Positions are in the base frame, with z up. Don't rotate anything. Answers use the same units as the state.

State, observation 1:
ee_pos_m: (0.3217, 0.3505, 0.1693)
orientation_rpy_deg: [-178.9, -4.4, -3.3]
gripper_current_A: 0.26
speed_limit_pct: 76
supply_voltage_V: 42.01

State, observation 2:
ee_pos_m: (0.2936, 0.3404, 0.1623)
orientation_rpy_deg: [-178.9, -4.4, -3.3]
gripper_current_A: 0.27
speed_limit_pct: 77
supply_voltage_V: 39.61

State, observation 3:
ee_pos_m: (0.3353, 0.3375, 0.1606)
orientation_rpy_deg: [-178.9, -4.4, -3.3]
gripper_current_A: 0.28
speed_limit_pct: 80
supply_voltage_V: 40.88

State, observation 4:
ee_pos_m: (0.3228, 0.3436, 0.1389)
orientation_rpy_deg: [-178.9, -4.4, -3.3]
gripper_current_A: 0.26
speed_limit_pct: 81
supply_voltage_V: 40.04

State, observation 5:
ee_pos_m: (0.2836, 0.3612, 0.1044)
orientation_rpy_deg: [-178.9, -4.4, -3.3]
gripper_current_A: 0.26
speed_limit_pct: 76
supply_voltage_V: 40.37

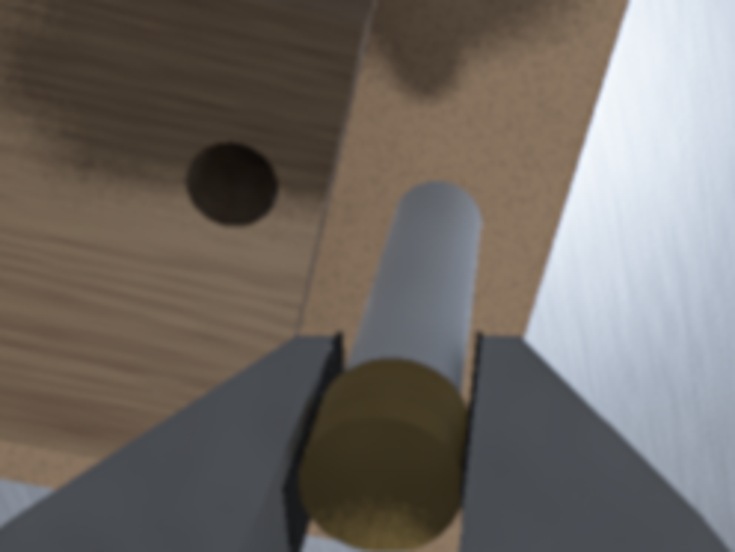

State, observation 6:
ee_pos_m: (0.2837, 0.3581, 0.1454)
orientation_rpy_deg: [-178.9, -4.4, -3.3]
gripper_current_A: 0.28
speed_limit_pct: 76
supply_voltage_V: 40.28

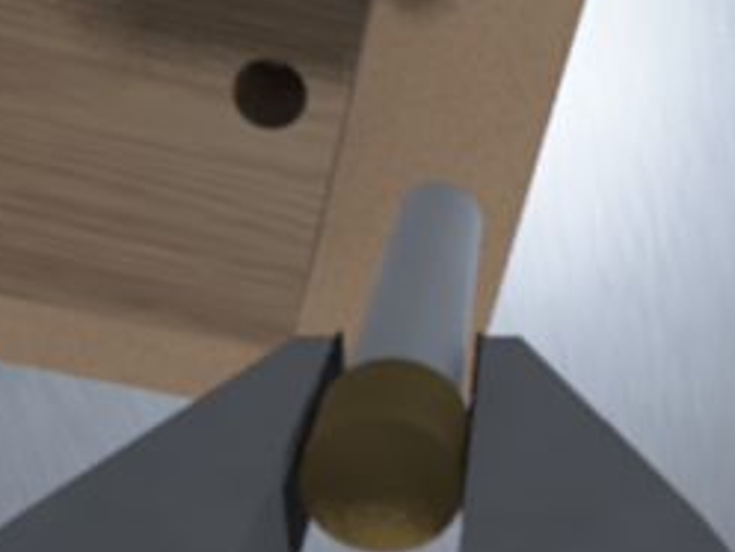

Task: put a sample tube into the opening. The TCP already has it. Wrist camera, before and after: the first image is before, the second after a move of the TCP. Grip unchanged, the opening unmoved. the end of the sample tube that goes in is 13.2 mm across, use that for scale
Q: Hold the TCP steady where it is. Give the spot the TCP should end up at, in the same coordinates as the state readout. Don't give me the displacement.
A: (0.2837, 0.3581, 0.1454)
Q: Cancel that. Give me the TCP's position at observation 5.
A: (0.2836, 0.3612, 0.1044)
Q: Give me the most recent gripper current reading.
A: 0.28 A
